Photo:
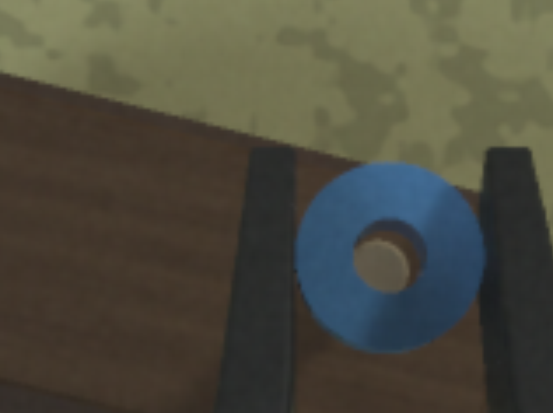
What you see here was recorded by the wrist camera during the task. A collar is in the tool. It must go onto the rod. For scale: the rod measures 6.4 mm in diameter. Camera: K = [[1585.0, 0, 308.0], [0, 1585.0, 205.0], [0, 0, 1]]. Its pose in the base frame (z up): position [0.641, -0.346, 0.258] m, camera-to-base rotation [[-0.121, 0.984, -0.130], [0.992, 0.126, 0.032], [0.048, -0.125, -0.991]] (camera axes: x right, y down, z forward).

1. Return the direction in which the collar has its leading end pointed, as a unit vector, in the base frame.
[0.00, 0.05, -1.00]
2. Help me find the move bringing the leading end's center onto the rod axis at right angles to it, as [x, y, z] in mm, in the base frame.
[0.0, 0.0, 0.0]
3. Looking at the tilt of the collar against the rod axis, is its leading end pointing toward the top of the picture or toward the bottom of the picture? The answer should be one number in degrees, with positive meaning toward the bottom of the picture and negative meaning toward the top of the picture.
0
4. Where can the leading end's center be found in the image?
(384,265)
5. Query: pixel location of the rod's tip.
(378,270)
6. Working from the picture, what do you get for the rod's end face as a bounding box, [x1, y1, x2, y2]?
[353, 245, 403, 296]
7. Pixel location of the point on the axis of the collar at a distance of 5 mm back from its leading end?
(387,260)
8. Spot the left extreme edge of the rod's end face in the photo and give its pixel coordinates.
(353,270)
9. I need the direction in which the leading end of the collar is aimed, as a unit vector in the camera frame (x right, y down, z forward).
[0.00, 0.13, 0.99]
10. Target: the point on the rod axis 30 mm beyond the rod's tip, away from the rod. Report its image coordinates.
(411,240)
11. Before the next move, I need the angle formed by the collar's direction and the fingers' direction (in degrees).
57
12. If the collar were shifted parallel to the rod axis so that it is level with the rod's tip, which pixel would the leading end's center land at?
(378,270)
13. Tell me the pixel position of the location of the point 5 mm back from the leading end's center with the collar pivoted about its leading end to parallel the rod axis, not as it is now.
(389,260)
